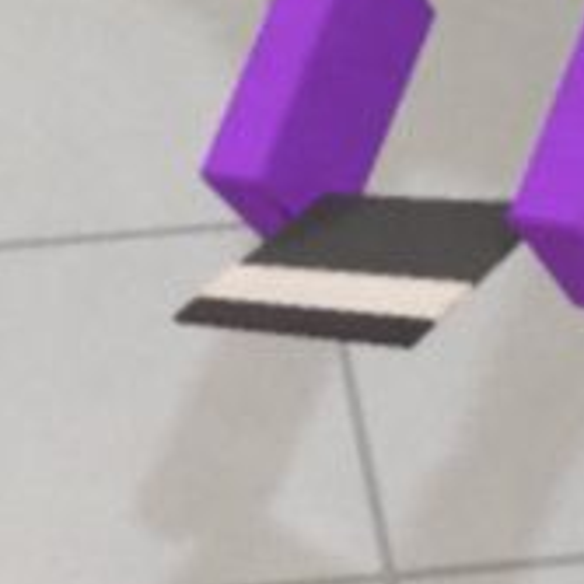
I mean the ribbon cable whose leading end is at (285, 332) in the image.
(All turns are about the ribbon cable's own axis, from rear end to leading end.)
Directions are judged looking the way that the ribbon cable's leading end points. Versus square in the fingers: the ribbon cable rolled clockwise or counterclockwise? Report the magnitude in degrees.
6° clockwise
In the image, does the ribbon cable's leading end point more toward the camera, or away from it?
toward
